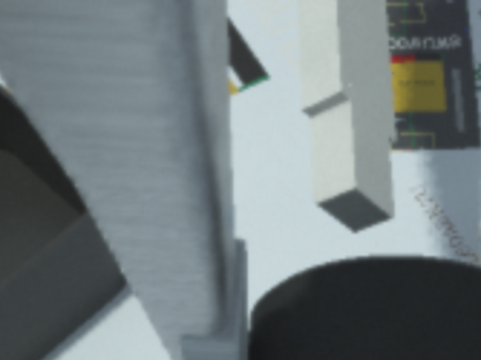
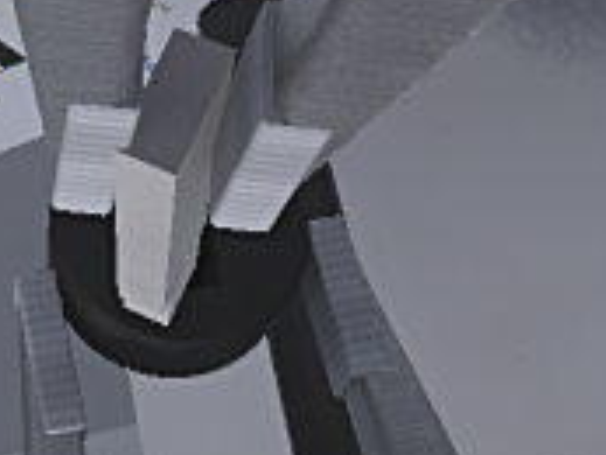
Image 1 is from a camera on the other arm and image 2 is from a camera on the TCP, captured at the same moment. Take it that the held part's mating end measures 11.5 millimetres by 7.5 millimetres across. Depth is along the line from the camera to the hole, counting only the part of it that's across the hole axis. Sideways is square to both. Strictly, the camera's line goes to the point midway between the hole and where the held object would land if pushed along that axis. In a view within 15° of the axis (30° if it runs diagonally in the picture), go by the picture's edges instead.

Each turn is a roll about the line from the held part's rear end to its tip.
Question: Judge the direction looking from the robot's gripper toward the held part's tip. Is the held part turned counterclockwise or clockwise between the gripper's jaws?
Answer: clockwise
